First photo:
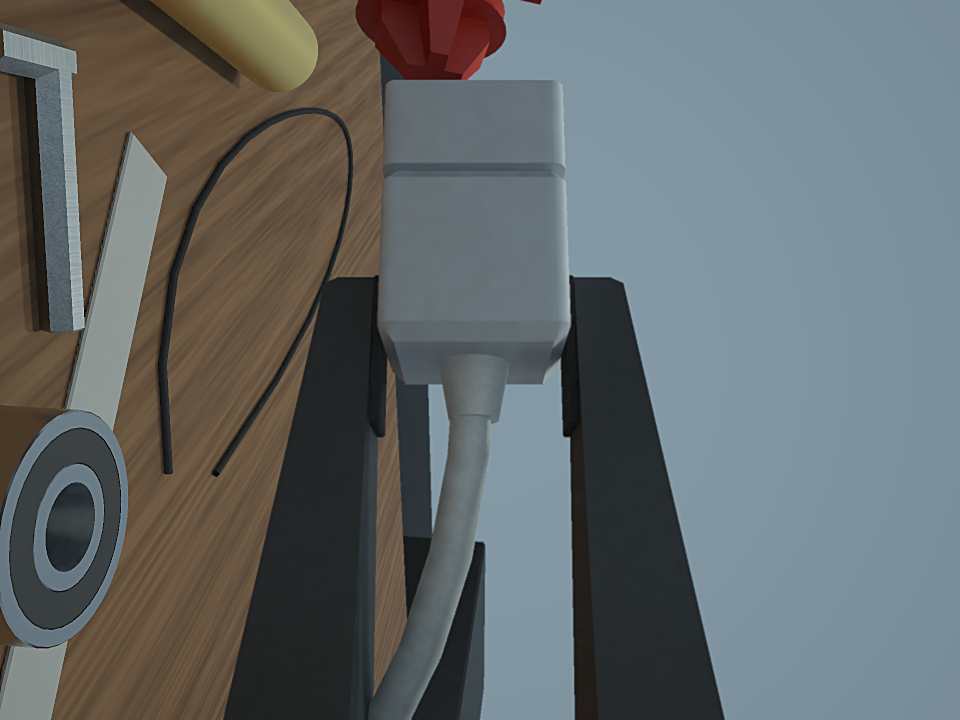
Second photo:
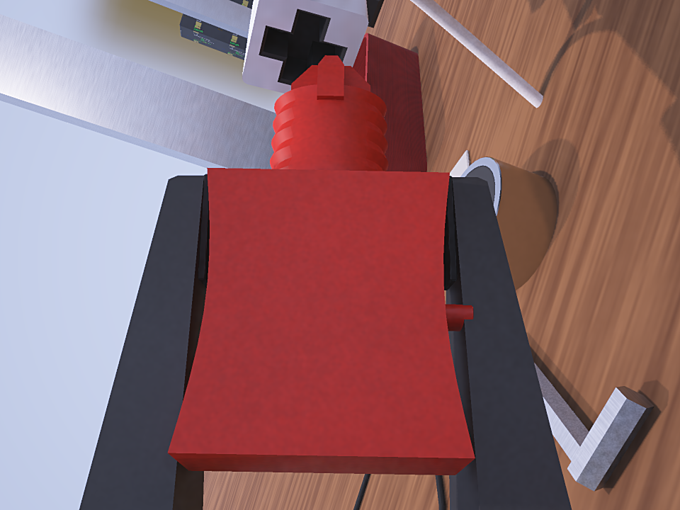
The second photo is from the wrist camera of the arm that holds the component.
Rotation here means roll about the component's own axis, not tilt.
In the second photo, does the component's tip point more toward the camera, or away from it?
Away

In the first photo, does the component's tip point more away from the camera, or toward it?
Toward

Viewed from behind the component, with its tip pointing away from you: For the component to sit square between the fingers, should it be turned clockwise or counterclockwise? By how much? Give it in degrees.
0°
